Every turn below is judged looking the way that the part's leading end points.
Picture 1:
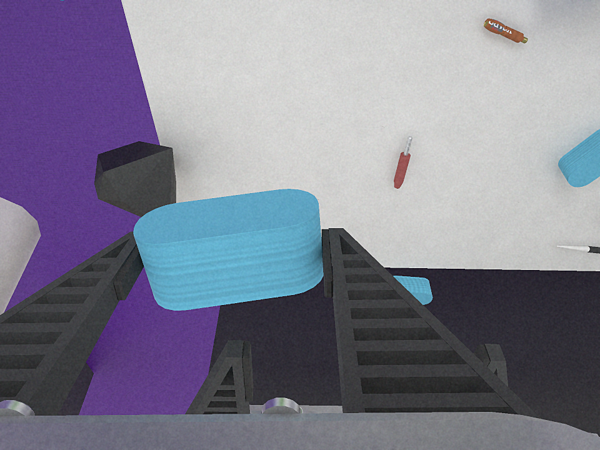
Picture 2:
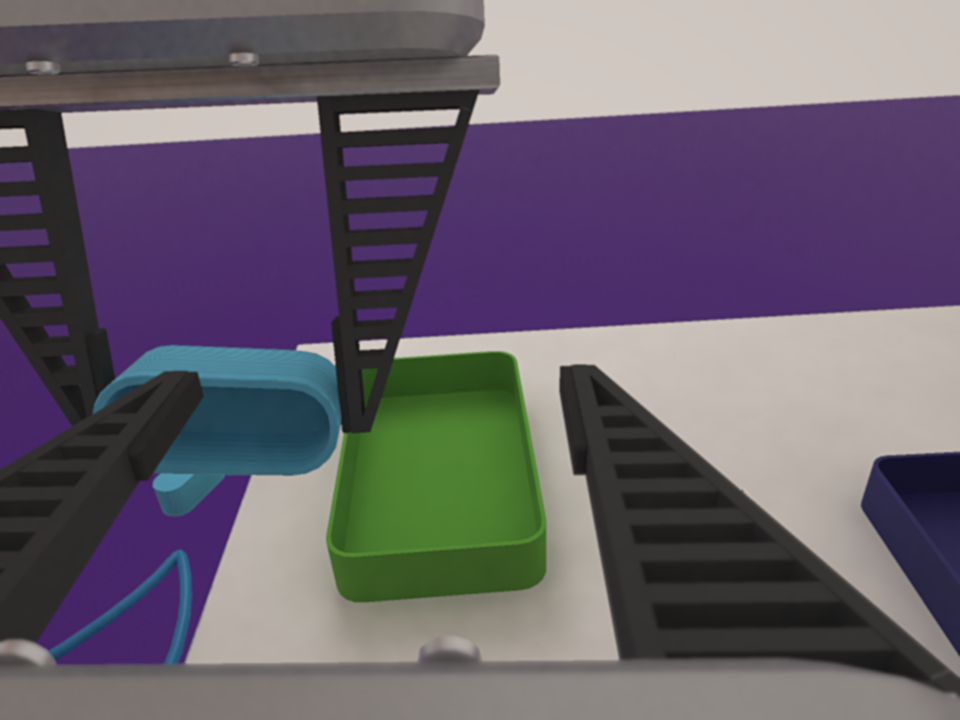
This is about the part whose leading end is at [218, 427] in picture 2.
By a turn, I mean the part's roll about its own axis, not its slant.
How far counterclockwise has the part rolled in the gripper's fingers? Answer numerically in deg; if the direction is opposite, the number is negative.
7
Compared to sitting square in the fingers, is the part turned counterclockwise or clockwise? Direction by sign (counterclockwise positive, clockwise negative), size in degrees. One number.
7
